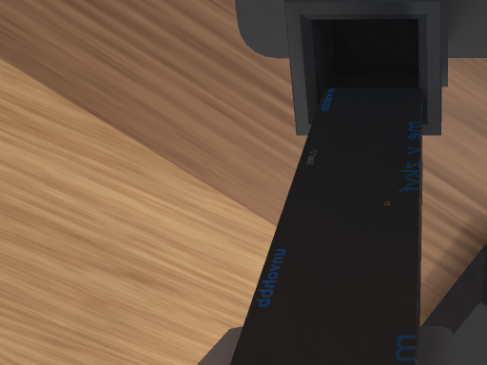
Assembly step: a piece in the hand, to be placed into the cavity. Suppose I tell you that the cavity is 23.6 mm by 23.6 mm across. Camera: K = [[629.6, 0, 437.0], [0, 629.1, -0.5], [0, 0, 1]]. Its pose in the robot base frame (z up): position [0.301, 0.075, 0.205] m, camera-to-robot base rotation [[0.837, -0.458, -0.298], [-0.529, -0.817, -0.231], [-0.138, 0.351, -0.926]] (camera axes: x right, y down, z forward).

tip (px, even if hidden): [374, 130]
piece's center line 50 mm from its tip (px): [348, 298]
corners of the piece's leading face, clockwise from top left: [326, 89], [419, 88], [420, 168], [331, 169]
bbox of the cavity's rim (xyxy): [309, 22, 419, 117]
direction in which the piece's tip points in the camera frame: [-0.01, -0.33, 0.94]
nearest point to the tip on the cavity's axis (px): [365, 72]
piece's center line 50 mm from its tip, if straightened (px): [345, 303]
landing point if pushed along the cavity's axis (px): [374, 128]

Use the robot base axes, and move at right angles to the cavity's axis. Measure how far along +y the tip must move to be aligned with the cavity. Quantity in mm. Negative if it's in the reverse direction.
13.4

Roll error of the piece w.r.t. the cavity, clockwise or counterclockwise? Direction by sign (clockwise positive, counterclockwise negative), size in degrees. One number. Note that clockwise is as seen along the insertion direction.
0

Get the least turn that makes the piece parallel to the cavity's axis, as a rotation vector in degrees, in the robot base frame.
[1, -1, 0]

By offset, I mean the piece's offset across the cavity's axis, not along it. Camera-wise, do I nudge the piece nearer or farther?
nearer

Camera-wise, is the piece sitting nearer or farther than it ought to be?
farther

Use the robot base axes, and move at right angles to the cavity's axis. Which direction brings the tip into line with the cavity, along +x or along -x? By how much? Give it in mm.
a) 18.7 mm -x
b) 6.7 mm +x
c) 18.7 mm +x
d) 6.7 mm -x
b

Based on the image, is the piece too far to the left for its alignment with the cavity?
No

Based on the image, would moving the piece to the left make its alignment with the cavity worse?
No

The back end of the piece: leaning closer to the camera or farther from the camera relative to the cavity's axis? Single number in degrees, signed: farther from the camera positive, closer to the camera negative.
-1

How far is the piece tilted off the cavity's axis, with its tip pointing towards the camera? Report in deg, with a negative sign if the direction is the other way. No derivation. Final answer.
-1
